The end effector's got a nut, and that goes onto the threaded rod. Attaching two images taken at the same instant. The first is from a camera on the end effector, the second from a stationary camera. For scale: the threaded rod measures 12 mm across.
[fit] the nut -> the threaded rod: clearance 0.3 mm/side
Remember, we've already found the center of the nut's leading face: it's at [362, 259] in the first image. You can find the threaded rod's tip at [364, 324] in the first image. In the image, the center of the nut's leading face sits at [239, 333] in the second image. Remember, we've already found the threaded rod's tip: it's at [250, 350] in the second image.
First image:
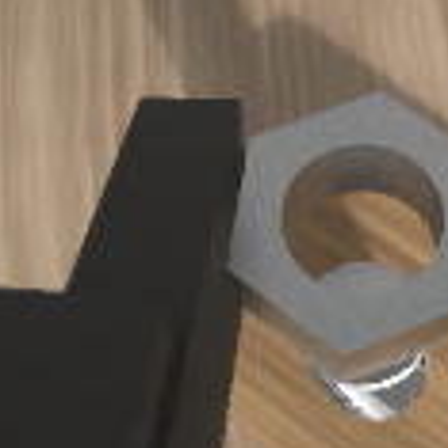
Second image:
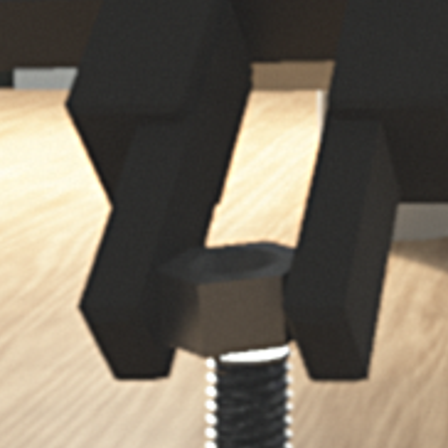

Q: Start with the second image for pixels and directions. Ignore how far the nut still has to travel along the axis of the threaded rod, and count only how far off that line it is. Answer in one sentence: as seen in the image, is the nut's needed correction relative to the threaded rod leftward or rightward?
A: Its needed correction is rightward.
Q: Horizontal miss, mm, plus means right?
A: -1.6 mm
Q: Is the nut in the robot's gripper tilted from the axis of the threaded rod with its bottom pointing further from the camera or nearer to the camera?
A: Further
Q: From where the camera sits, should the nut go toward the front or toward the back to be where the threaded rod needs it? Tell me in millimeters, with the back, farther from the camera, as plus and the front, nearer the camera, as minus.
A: +4.8 mm
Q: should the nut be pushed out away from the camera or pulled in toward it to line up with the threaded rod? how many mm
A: pushed out away from the camera, 4.8 mm
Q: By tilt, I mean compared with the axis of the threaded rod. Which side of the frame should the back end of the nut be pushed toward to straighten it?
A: Right
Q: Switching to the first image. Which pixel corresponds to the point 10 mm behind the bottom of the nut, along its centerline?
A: [362, 218]
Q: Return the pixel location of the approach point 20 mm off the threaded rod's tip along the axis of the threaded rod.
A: [353, 278]
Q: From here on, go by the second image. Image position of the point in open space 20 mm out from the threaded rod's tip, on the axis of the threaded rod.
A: [250, 209]
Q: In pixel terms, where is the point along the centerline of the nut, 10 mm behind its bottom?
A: [234, 262]
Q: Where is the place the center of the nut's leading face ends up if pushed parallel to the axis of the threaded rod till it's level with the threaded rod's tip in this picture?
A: [238, 358]
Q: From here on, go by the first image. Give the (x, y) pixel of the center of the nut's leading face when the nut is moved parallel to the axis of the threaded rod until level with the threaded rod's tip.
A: [364, 267]
